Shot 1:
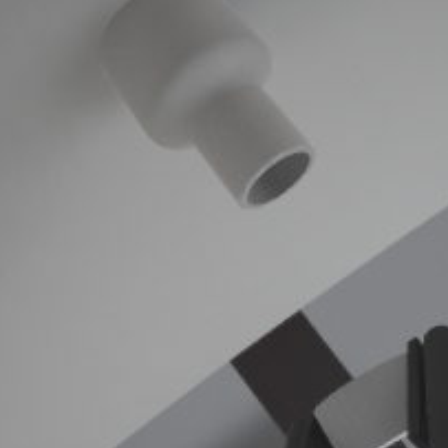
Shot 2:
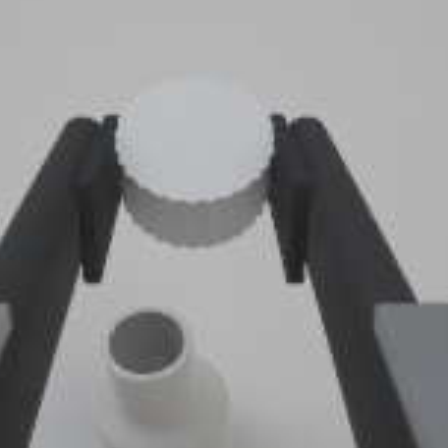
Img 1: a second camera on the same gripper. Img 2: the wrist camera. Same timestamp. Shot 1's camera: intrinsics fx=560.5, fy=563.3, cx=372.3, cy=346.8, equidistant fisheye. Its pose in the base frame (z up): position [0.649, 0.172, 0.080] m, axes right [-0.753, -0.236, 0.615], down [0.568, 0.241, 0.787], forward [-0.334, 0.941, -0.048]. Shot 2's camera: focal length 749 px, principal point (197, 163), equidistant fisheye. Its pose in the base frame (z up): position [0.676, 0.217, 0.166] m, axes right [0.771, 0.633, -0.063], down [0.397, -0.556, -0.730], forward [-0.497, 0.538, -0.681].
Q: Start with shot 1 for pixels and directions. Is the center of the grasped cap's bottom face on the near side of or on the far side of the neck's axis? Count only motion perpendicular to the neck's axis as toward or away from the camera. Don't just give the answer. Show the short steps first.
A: Shot 1: leading end at (366, 382), neck at (279, 179)
Shot 2: leading end at (194, 185), neck at (146, 341)
Let g be the gap along the axis, d the offset away from shot 1's camera, and s the offset to the right in shot 1
s ≈ -11.5 mm
In shot 1 it looks 42.3 mm out along the axis: 0.93 g + 0.38 d + 0.02 s = 42.3
In shot 2 it looks 13.0 mm across the axis (right is positive): 0.53 d - 0.85 s = 13.0
Solving: g = 43.2 mm, d = 6.1 mm
So: Far side
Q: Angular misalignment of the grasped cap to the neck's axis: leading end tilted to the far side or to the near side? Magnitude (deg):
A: Far side, 8°
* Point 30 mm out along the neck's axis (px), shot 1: (369, 292)
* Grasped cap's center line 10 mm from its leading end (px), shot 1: (391, 425)
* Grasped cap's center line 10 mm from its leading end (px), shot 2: (194, 147)
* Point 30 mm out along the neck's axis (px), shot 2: (127, 249)
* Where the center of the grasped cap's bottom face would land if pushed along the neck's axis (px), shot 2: (208, 332)
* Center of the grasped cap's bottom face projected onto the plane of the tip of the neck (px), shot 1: (242, 221)
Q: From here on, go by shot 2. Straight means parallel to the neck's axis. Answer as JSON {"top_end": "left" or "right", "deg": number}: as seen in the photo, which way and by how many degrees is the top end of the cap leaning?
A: {"top_end": "right", "deg": 2}
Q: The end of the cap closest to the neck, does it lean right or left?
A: It leans left.
